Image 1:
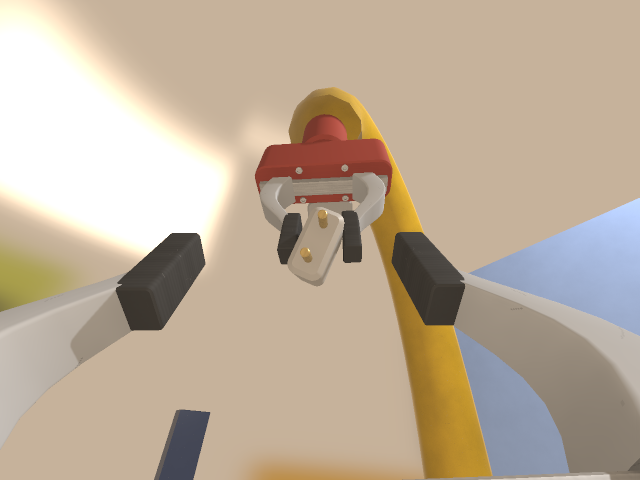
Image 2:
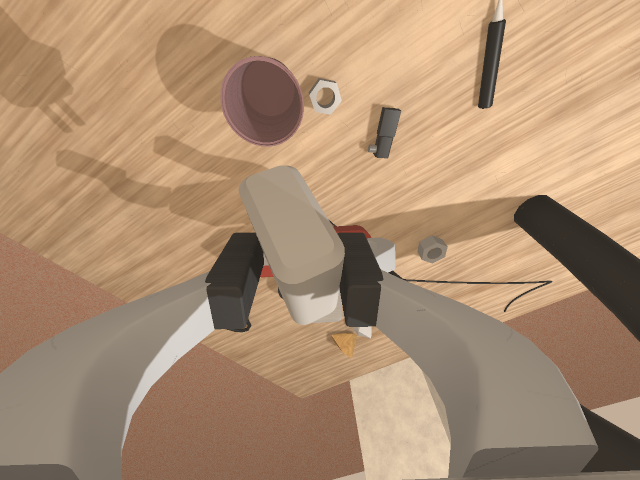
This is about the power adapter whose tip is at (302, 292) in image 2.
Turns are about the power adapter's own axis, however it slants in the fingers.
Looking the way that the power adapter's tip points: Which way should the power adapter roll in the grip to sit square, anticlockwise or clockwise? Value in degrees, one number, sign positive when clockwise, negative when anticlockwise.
+25

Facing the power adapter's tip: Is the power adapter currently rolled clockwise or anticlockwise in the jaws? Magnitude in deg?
25 deg clockwise

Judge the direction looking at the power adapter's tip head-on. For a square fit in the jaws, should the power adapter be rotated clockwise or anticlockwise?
Anticlockwise

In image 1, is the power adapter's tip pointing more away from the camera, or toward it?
Toward

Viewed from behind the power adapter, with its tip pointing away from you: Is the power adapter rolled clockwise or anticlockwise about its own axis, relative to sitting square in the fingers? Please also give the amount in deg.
25 deg anticlockwise
